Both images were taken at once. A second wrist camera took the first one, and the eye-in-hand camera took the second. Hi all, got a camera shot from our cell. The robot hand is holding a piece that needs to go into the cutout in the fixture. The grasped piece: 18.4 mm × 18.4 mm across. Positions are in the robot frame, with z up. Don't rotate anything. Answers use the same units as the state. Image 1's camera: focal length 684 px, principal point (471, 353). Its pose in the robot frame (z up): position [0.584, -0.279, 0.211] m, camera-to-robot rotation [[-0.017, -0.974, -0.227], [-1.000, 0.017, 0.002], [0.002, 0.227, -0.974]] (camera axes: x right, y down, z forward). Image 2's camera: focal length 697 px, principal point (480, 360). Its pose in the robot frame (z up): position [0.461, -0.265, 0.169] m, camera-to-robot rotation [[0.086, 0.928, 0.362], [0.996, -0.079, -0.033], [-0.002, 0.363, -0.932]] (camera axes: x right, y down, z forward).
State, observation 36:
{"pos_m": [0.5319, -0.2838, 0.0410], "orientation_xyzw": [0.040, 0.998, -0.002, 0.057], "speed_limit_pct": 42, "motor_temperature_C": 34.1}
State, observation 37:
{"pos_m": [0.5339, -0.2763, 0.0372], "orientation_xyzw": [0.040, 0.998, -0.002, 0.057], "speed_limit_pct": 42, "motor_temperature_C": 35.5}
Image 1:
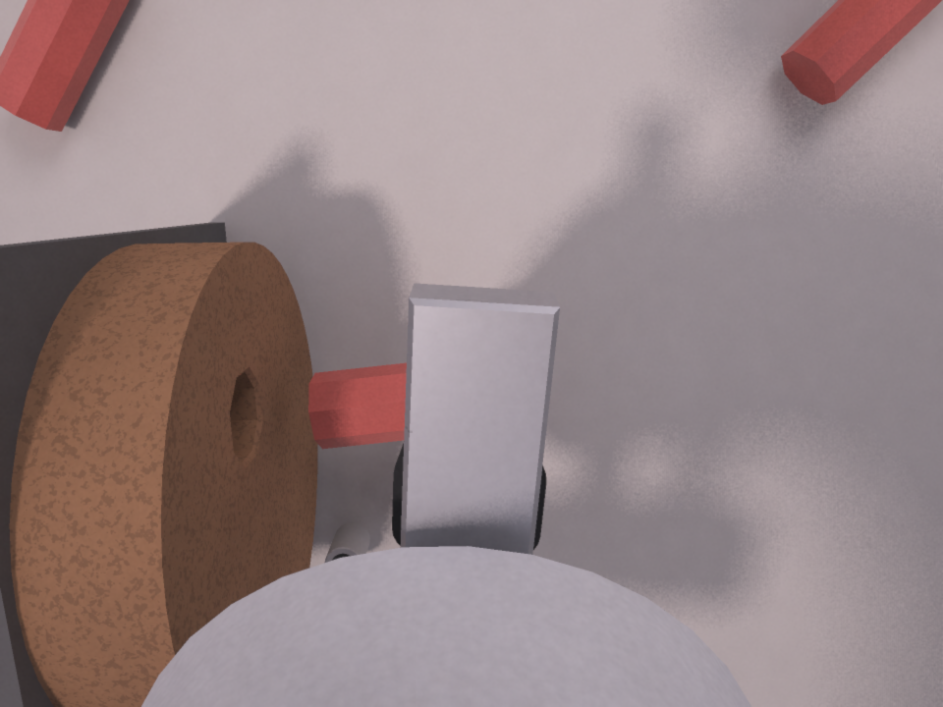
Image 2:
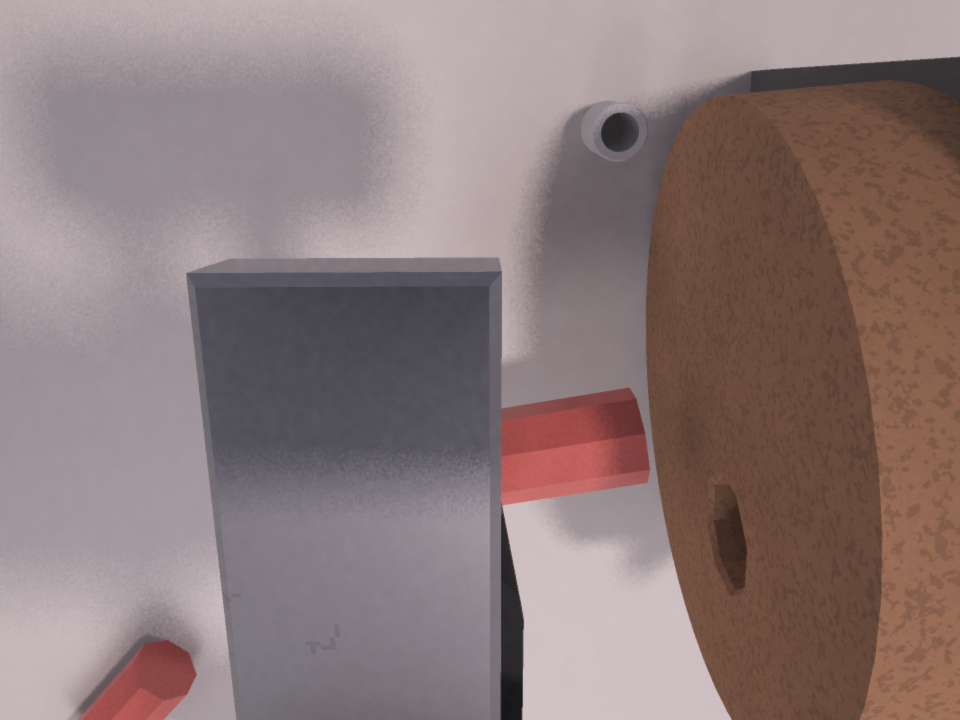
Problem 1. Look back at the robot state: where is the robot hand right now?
[0.5339, -0.2763, 0.0372]
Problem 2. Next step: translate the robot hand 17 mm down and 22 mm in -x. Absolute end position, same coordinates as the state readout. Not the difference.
[0.5119, -0.2763, 0.0202]
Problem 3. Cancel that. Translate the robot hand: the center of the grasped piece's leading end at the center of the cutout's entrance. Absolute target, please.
[0.5409, -0.2665, 0.0626]
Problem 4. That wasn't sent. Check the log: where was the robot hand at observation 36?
[0.5319, -0.2838, 0.0410]
